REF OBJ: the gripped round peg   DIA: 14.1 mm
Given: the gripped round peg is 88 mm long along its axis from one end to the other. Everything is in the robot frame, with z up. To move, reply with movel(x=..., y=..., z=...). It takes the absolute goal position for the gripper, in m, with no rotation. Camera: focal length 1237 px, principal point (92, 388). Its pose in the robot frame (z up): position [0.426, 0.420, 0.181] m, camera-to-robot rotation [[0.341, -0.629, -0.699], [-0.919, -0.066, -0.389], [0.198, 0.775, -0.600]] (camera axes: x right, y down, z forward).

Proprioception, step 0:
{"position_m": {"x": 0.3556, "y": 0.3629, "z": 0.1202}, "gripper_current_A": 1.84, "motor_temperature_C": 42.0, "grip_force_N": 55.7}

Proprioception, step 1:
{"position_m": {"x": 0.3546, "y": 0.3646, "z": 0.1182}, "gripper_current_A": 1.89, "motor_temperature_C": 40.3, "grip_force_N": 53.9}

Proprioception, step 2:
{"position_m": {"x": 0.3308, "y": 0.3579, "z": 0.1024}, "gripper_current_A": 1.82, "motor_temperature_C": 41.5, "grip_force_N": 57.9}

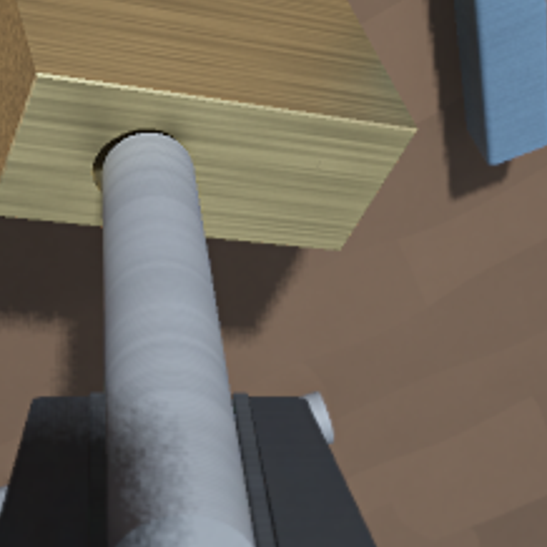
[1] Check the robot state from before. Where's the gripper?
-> {"x": 0.3308, "y": 0.3579, "z": 0.1024}
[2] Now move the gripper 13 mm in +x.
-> movel(x=0.3438, y=0.3579, z=0.1024)
